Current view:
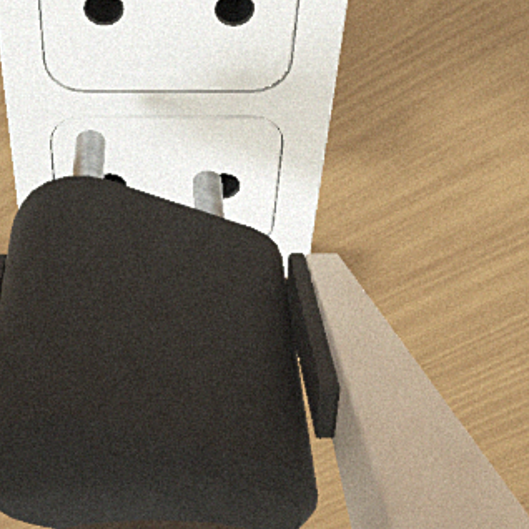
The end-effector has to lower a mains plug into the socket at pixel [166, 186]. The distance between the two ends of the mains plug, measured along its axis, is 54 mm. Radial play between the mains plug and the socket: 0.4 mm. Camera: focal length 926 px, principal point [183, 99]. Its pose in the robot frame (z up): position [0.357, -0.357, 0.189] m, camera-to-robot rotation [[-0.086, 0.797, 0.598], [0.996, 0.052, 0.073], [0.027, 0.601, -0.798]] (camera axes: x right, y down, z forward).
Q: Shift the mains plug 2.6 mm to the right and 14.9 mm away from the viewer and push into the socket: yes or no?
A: No. Turn the mains plug 24° anticlockwise, as seen from its back end. Then make that move, and guide it straight in.

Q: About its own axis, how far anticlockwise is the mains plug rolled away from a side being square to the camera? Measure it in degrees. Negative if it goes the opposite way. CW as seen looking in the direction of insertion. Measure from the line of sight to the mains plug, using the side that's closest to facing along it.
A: -24

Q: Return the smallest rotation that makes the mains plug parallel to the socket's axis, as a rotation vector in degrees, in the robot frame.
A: [0, -1, 0]

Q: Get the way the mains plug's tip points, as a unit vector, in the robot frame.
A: [-0.01, 0.00, -1.00]

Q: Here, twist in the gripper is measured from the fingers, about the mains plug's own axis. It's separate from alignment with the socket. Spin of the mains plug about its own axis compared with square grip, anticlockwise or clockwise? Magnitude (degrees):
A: 24° clockwise

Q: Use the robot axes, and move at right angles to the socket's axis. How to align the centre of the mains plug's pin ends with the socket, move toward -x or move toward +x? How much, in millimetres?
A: 14.6 mm +x

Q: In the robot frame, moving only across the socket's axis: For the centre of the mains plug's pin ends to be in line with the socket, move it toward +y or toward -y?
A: +y
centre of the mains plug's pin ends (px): [149, 159]
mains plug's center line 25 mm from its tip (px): [149, 289]
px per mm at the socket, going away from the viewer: 4.4
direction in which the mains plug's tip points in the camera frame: [-0.03, -0.61, 0.79]
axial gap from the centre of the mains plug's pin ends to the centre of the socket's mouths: 10.3 mm
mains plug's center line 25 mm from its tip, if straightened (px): [149, 287]
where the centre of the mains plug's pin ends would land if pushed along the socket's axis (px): [150, 116]
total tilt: 1°
